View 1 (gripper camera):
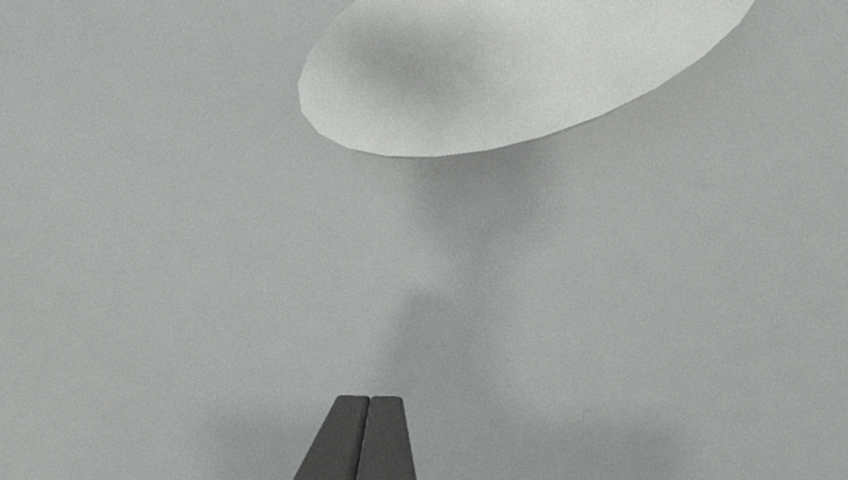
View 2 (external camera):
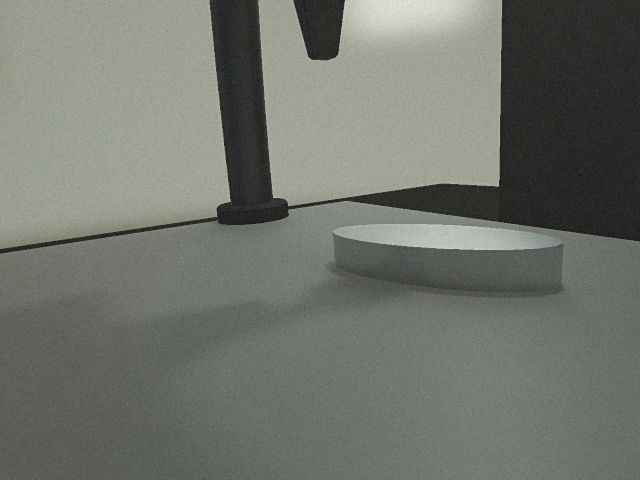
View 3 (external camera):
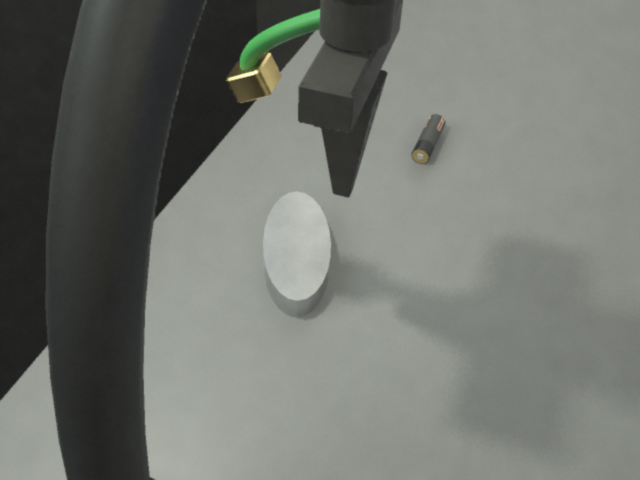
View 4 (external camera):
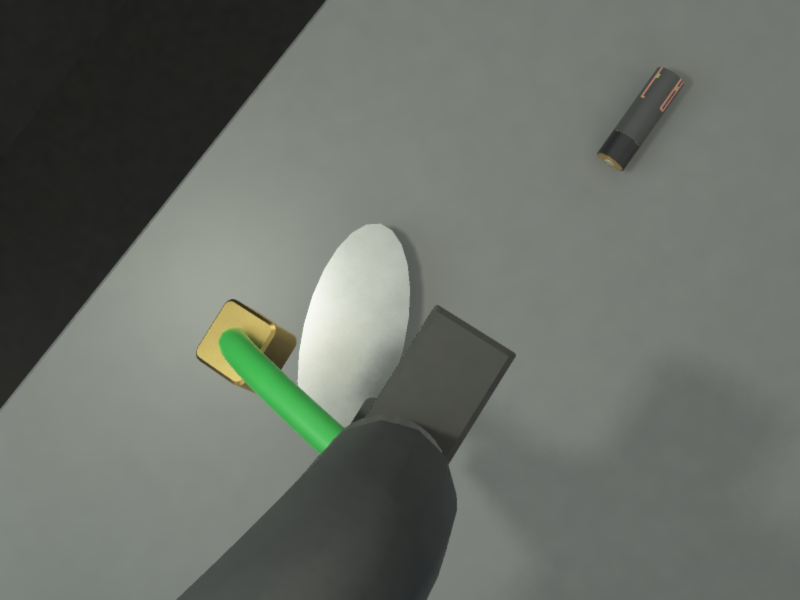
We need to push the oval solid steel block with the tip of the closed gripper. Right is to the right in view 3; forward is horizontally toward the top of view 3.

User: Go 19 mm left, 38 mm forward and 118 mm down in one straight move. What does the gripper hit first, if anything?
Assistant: The oval solid steel block
